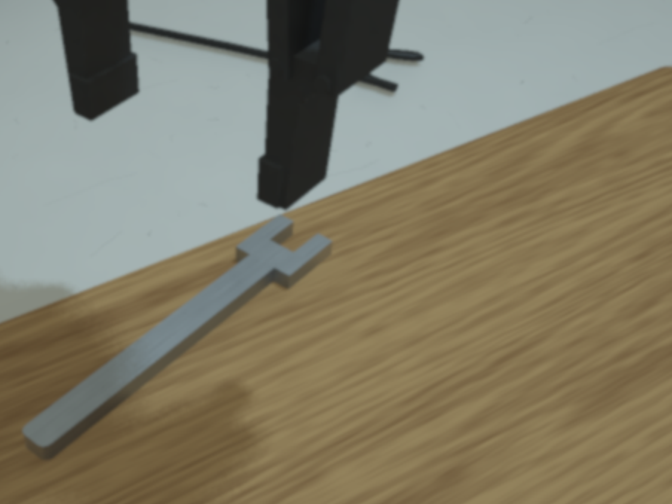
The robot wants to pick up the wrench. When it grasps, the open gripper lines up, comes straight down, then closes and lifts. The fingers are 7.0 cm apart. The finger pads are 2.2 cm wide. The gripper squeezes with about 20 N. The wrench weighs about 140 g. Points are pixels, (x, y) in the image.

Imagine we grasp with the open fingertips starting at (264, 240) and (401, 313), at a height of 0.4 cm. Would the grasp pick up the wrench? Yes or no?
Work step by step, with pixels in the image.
Way in: a finger hits the wrench at (239, 244).
Answer: No
